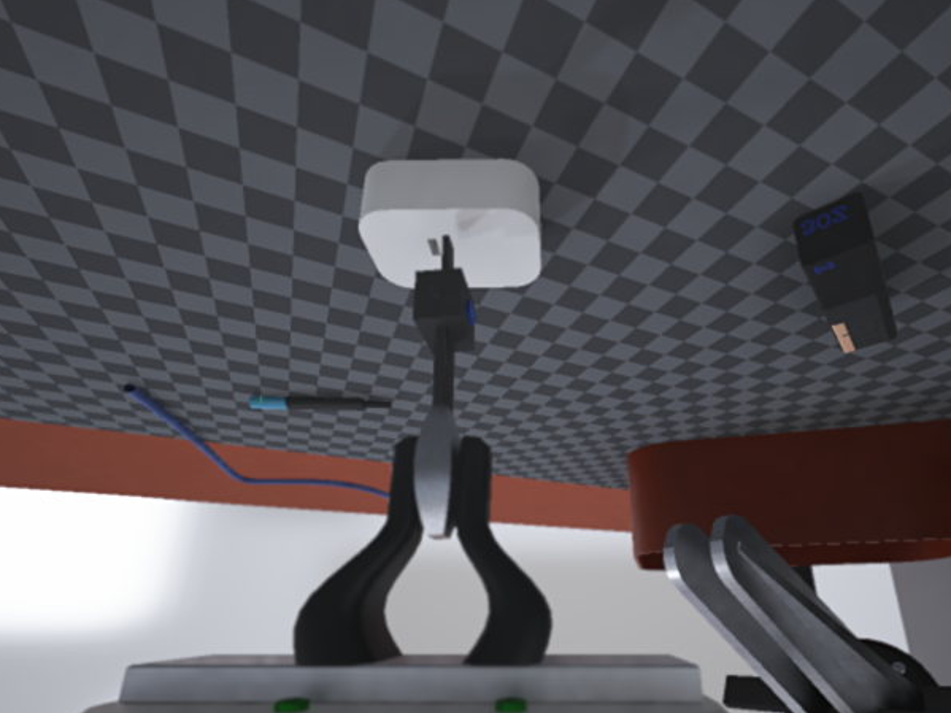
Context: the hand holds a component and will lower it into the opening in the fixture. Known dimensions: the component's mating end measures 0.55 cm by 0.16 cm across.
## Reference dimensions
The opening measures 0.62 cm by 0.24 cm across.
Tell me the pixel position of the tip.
(448, 242)

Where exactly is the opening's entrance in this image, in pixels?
(434, 247)

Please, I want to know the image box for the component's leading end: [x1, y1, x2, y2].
[442, 234, 454, 250]

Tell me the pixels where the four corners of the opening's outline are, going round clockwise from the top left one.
(426, 239), (436, 239), (441, 255), (432, 255)

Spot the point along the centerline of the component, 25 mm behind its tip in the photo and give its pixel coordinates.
(445, 328)

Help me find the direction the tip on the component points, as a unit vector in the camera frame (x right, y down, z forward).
[-0.05, -0.94, 0.35]

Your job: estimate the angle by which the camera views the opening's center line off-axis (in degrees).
51

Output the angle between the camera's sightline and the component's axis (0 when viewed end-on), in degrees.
48

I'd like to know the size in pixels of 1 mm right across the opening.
4.0

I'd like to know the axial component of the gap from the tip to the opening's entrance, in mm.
3

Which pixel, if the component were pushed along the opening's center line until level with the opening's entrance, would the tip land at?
(449, 233)

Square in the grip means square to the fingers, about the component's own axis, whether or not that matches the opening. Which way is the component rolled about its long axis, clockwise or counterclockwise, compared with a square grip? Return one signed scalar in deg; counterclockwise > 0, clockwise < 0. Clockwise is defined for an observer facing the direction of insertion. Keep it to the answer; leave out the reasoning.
3

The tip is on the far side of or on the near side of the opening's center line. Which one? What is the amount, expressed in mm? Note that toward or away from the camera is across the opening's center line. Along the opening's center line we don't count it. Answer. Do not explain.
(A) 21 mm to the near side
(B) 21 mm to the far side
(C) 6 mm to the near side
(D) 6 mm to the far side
C

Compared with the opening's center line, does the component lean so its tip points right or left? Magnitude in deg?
1 deg left

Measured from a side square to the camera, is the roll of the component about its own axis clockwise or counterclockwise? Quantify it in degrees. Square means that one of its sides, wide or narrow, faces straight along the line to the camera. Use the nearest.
16 deg counterclockwise

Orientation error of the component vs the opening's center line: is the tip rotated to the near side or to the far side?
far side
